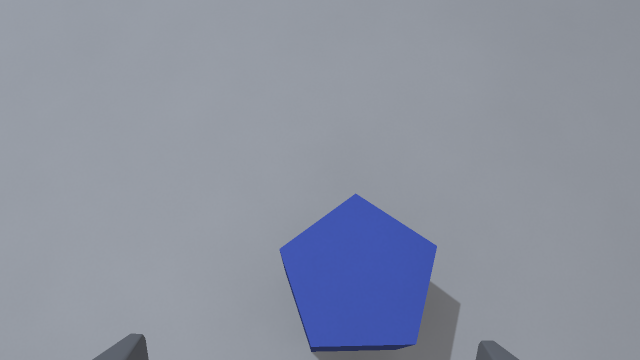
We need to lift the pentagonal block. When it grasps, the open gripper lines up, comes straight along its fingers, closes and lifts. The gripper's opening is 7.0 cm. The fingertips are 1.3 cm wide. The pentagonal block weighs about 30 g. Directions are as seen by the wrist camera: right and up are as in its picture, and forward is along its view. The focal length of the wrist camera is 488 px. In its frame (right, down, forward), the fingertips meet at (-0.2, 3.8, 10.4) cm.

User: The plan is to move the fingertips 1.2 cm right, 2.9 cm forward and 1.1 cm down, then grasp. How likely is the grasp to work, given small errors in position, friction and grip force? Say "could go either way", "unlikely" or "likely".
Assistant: could go either way
